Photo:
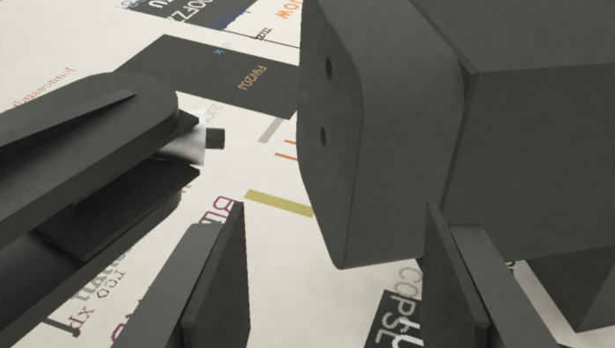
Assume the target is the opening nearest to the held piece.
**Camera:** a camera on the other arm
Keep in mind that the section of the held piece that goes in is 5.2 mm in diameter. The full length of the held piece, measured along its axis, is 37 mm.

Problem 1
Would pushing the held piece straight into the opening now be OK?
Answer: No. Swing the held piece's back end 8° toward the bottom of the picture, pivoting on its leading end. Move the held piece 2 mm toward the bottom of the picture and 4 mm to the near side. Then guide it straight in.
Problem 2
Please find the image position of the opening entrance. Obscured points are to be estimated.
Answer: (323, 137)
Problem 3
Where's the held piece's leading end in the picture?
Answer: (224, 139)
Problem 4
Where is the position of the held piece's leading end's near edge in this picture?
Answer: (225, 138)
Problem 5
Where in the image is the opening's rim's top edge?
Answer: (322, 126)
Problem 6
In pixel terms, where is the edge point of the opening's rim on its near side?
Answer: (325, 137)
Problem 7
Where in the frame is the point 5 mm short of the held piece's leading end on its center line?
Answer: (202, 138)
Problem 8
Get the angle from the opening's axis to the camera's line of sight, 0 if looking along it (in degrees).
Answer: 76
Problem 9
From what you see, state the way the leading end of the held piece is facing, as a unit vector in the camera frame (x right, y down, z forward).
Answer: [0.96, 0.03, 0.26]
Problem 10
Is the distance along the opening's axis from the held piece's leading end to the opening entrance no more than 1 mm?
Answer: no
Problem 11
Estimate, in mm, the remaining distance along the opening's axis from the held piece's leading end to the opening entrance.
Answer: 23 mm
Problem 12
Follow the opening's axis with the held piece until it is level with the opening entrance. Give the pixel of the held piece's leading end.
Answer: (318, 130)
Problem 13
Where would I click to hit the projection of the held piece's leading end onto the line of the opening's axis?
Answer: (226, 147)
